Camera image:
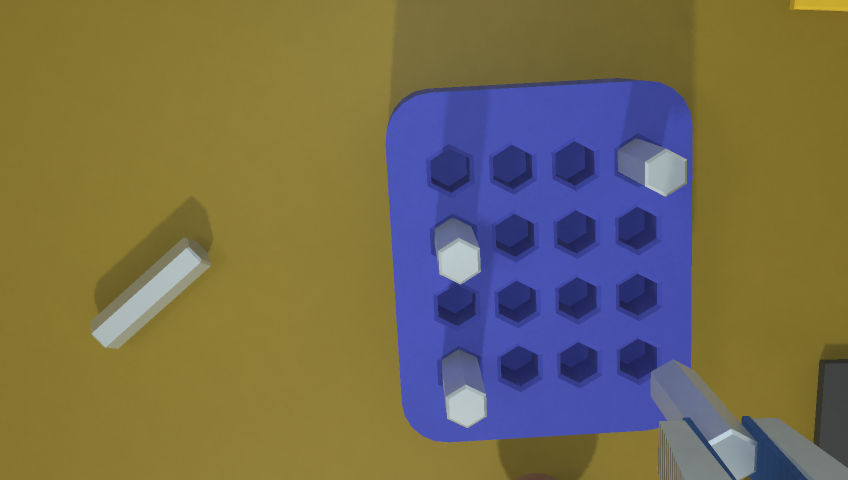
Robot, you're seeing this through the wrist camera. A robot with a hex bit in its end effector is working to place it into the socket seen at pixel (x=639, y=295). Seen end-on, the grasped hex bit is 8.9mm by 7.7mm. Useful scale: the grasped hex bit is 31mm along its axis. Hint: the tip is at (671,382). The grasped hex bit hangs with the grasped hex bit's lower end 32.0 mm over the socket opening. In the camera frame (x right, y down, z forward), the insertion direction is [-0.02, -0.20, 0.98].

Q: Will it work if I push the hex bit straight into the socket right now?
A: No. Move the hex bit 2.1 mm right and 7.1 mm toward the top of the picture. Then push it straight in.
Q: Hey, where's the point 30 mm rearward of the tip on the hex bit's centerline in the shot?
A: (729,456)
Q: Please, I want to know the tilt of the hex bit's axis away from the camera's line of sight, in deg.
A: 26°
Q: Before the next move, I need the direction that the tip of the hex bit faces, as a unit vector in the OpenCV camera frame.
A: [-0.01, -0.20, 0.98]
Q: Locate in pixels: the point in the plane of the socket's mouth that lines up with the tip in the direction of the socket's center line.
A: (627,328)
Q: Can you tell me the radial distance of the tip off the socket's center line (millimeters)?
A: 7.4 mm
